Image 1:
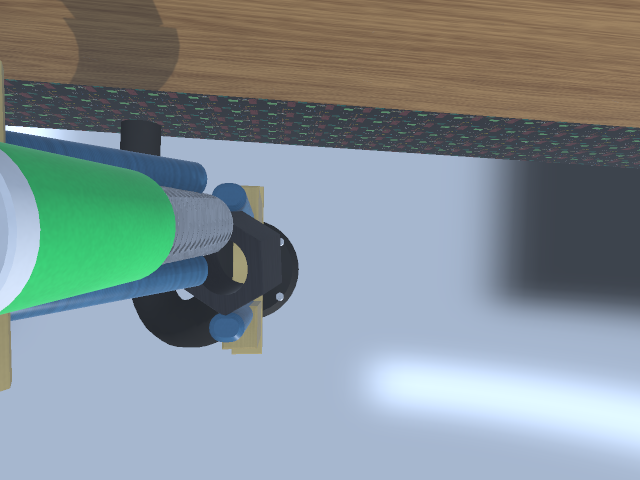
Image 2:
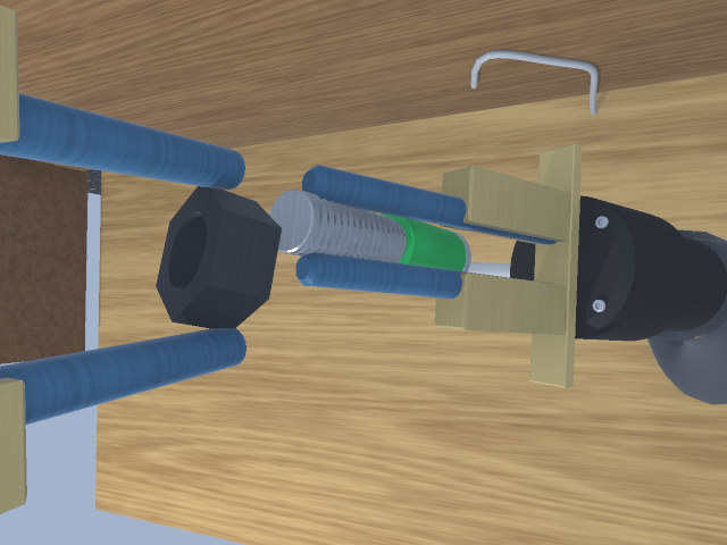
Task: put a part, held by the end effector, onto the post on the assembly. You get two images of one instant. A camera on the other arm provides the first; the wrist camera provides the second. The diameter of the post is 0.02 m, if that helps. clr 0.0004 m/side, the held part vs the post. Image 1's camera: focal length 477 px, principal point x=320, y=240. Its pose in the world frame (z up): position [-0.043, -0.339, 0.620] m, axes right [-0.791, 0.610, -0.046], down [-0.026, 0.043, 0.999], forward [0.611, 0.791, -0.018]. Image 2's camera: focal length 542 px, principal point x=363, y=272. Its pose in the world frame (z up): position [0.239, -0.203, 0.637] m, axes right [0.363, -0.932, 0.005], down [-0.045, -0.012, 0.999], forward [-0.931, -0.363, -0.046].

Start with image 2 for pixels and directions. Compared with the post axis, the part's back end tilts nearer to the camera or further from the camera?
further

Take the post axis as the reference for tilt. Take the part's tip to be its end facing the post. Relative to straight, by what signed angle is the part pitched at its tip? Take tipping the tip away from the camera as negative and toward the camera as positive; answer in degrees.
+12.3°

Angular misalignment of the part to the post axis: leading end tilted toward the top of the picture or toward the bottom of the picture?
down

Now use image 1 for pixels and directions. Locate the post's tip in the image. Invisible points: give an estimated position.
x=204, y=224

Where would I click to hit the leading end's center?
x=220, y=266

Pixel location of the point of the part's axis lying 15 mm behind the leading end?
x=240, y=258

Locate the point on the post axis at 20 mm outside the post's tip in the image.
x=223, y=223

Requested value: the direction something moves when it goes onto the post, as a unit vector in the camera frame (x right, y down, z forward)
[-0.11, 0.04, -0.99]

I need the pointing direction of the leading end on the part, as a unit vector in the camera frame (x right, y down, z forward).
[-0.30, 0.16, -0.94]

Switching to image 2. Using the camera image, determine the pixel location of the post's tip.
x=288, y=220

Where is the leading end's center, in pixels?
x=244, y=265

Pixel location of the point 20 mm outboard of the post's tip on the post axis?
x=235, y=207

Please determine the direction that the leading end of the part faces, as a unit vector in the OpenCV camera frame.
[0.74, 0.22, 0.64]

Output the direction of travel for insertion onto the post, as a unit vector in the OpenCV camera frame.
[0.60, 0.10, 0.79]

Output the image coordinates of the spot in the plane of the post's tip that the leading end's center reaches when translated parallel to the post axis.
x=283, y=270

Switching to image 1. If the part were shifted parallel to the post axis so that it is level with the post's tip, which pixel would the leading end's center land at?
x=206, y=270
